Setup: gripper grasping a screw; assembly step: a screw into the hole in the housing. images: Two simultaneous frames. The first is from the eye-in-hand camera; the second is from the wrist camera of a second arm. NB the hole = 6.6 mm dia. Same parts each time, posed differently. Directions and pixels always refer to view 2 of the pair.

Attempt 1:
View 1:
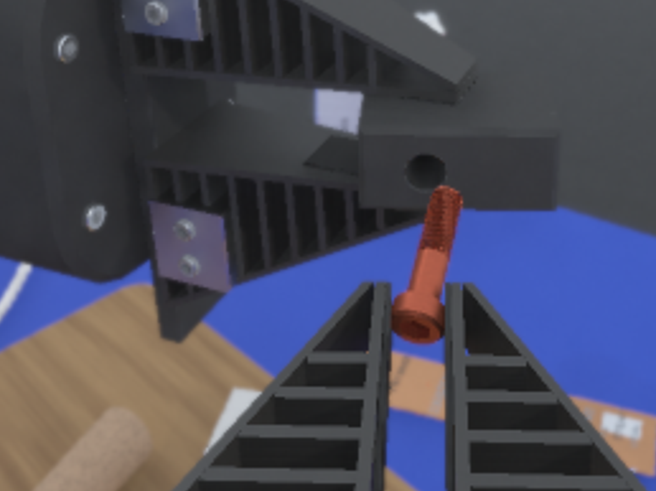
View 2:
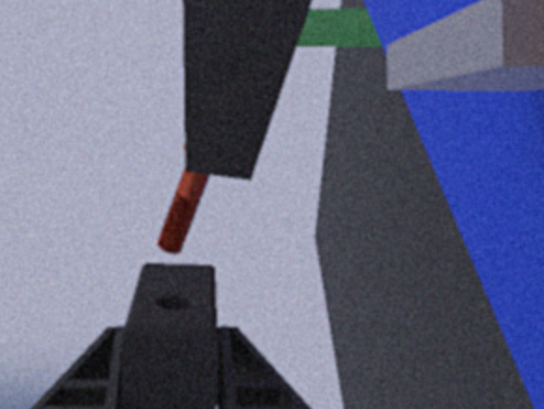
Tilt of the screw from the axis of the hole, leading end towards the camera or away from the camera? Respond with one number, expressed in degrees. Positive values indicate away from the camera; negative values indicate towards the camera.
13.0
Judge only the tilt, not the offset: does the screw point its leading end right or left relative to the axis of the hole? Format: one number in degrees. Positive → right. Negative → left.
-17.7

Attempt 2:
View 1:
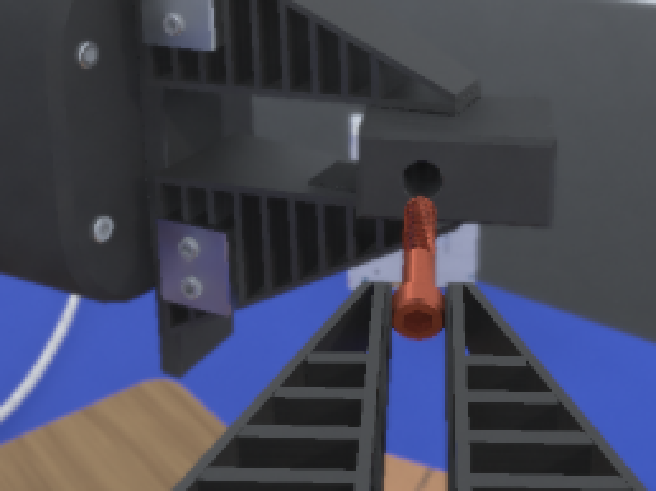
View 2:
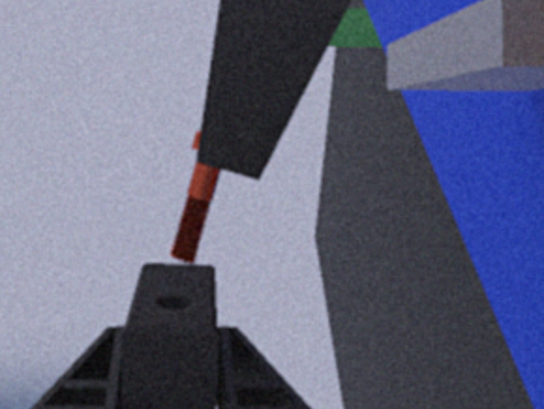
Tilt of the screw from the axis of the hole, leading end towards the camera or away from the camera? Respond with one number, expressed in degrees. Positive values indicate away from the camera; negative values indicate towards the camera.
-3.3
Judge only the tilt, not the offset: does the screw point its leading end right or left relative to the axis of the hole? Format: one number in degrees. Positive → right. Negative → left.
-15.0

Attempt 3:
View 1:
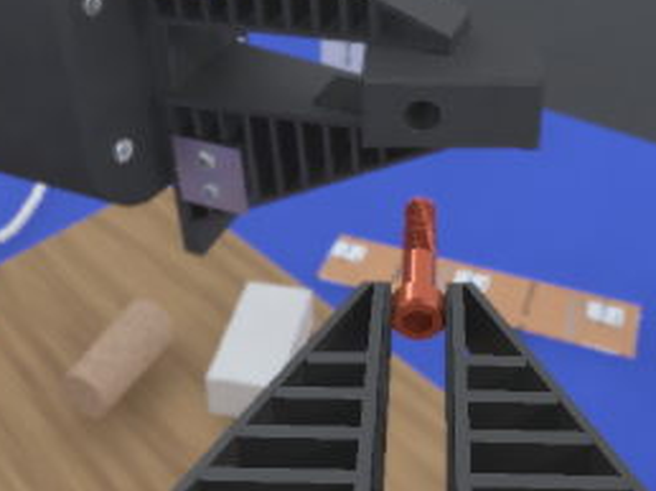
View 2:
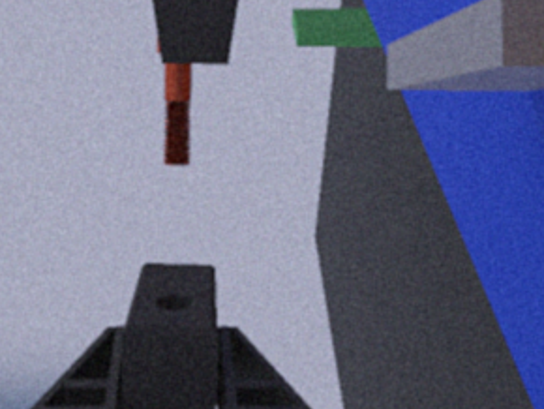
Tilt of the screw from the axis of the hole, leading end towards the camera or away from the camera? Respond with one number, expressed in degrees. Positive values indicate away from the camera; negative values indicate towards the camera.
0.0
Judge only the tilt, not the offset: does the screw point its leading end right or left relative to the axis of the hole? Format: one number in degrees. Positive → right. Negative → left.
0.0

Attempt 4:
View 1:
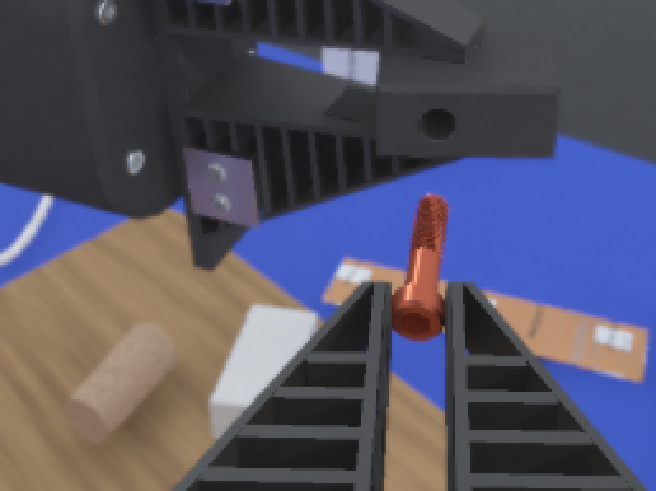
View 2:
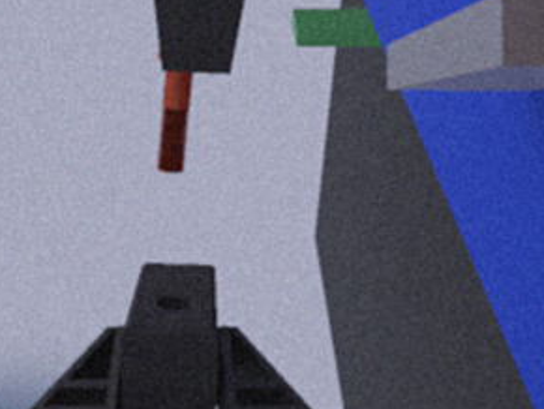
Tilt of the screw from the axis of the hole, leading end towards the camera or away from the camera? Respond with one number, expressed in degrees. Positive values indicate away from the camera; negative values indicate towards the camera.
6.0
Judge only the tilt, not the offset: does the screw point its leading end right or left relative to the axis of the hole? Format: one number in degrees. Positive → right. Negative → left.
-4.1

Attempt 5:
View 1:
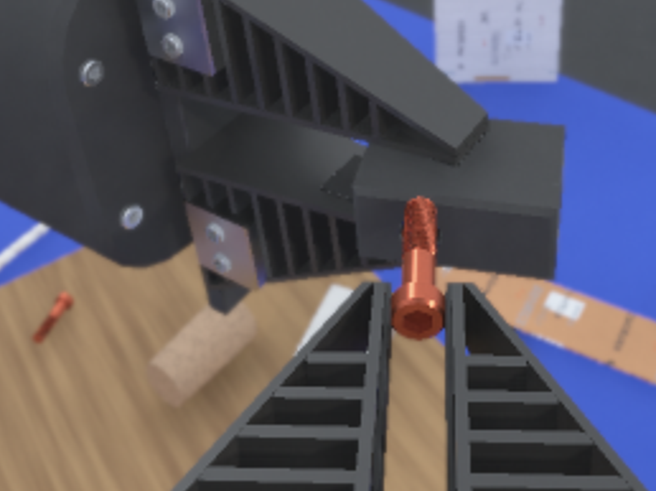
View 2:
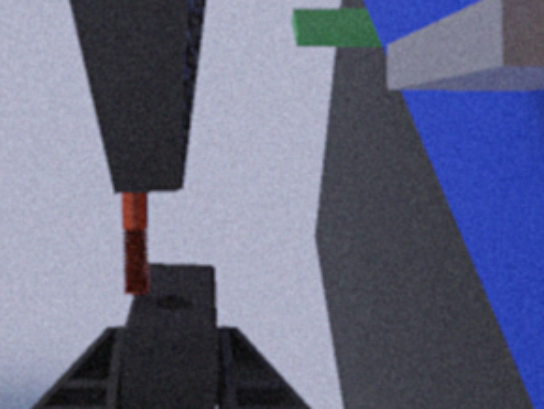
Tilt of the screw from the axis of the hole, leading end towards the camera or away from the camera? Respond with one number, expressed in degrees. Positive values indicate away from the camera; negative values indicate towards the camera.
-10.5
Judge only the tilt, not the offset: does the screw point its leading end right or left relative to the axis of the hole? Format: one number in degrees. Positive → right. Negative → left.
2.3

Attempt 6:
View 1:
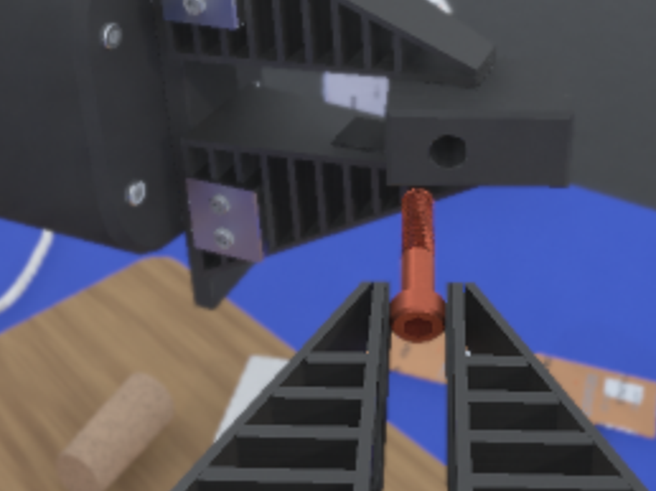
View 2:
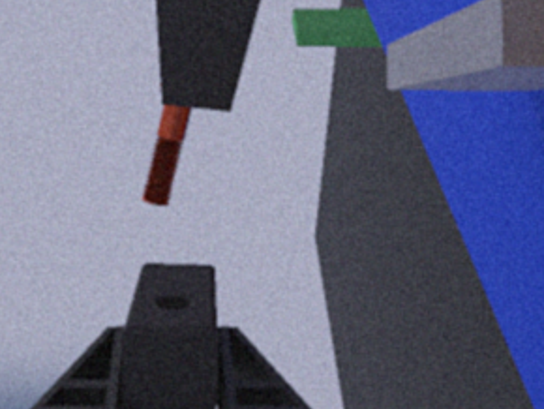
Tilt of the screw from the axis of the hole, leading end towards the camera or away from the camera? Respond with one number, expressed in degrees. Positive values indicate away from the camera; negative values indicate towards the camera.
-0.5
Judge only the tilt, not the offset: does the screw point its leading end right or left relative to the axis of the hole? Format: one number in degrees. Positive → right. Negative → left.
-12.6
